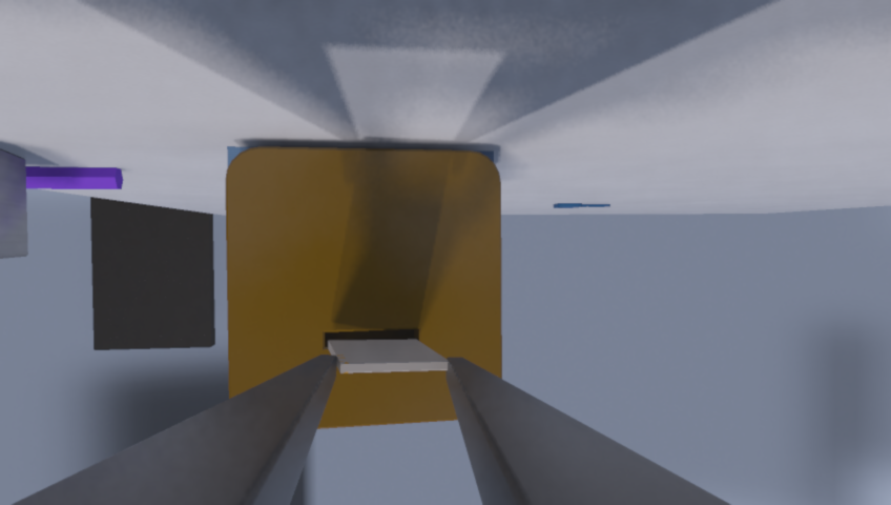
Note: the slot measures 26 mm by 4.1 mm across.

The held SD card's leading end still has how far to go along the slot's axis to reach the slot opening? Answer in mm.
Hard to tell from nearly end-on: roughly 0 to 10 mm. A look from the side would help.
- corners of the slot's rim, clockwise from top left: x=324, y=332, x=419, y=329, x=419, y=343, x=324, y=347
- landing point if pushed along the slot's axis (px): x=372, y=342
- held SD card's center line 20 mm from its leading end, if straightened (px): x=377, y=358

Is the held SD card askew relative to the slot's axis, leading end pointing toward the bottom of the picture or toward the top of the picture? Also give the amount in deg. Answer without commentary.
1° down
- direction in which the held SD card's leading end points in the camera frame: [-0.28, -0.01, 0.96]

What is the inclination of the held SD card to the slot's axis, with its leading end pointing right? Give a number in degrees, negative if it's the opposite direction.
-6
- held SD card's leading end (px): x=373, y=343
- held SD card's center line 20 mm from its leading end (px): x=386, y=357
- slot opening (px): x=372, y=338

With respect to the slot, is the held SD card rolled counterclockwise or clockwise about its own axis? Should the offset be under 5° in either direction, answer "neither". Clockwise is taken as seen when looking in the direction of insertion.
neither
